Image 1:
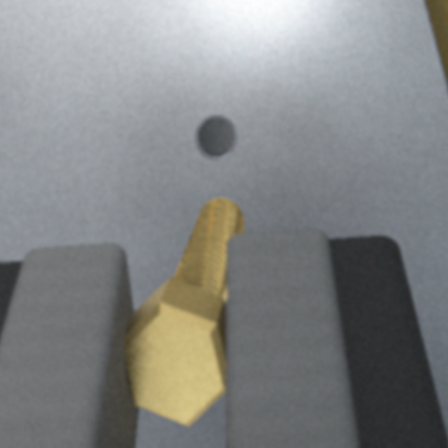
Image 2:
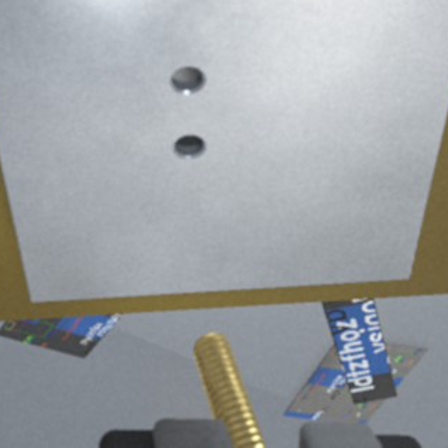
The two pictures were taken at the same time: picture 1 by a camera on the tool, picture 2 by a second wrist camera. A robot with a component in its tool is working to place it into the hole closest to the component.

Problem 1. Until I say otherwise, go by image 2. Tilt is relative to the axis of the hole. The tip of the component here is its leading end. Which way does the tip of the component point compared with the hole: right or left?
Left
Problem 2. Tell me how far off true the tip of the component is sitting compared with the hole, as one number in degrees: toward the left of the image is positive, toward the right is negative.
10°
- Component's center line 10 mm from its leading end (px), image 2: (237, 427)
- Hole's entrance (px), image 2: (189, 147)
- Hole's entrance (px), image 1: (216, 137)
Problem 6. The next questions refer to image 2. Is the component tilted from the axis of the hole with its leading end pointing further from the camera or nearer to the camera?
Further
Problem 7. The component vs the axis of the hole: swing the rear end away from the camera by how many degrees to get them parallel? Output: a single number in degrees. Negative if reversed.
+7
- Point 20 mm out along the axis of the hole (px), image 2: (207, 251)
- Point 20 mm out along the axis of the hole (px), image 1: (207, 172)
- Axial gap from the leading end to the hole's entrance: 34.0 mm
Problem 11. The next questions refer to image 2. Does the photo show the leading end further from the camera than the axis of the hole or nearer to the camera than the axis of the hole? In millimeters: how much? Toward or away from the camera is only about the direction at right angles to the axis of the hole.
Nearer, 1.9 mm
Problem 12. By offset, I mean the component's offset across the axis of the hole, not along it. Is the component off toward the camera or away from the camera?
toward the camera
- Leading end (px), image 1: (222, 221)
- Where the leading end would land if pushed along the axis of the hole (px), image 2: (178, 141)
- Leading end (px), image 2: (210, 345)
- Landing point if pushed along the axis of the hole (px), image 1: (232, 146)
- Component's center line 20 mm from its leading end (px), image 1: (178, 350)
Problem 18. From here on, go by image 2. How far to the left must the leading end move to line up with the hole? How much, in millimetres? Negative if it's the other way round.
-1.9
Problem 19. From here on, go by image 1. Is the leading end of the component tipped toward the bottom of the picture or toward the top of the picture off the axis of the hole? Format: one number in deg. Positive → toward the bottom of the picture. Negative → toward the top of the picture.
-10
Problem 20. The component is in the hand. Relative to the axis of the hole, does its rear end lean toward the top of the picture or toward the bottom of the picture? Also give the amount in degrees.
Down, 10 degrees
